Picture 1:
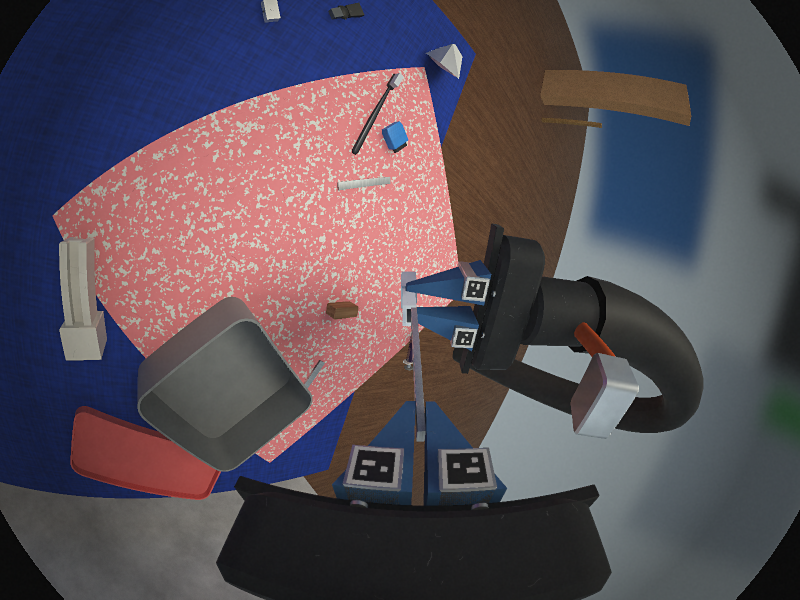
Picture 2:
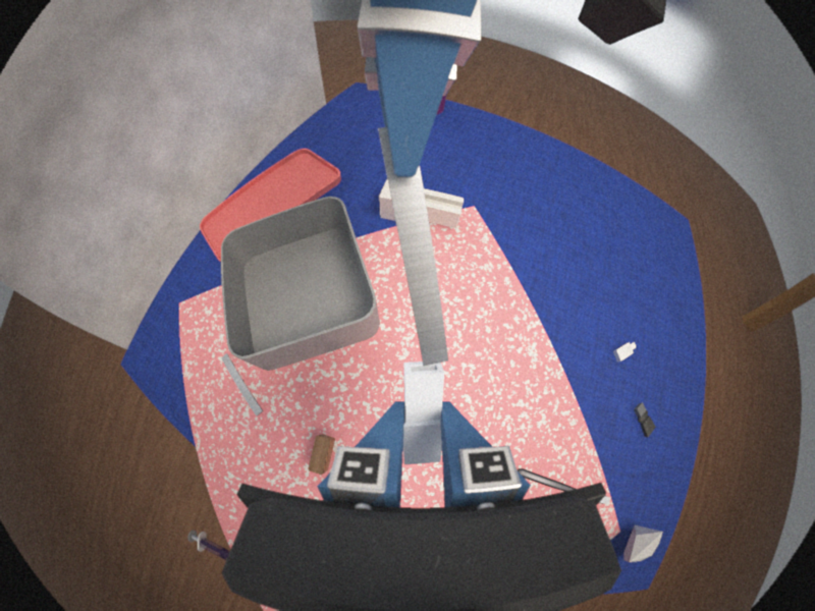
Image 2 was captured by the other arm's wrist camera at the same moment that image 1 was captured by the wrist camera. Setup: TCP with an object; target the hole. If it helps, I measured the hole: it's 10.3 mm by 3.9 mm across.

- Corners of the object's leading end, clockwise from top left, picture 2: (422, 360), (447, 355), (449, 361), (423, 366)
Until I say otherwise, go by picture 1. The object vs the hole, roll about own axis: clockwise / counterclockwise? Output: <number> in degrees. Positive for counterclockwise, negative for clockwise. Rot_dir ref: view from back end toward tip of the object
0
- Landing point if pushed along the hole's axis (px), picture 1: (413, 310)
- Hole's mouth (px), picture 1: (409, 316)
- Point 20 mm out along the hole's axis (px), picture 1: (409, 332)
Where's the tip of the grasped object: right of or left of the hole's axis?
Right
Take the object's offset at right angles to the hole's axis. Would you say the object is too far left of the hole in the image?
No
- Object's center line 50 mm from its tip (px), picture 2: (413, 231)
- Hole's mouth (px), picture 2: (423, 367)
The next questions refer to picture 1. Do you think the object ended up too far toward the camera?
Yes
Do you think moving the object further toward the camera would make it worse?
Yes
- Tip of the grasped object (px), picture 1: (413, 313)
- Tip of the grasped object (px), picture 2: (435, 361)
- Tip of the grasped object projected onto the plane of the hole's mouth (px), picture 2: (435, 370)
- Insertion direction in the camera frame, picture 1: [0.02, -0.42, 0.91]
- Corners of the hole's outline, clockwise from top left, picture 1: (406, 309), (412, 309), (412, 322), (406, 322)
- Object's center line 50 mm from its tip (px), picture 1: (417, 376)
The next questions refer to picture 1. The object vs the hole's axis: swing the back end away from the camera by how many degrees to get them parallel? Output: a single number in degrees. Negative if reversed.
-9
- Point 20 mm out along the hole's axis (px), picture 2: (424, 323)
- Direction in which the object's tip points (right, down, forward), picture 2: [0.17, 0.91, 0.39]
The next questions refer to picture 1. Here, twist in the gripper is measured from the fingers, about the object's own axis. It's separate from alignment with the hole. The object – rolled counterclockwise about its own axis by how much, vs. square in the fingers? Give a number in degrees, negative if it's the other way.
-1
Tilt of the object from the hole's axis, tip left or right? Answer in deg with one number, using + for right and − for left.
-1
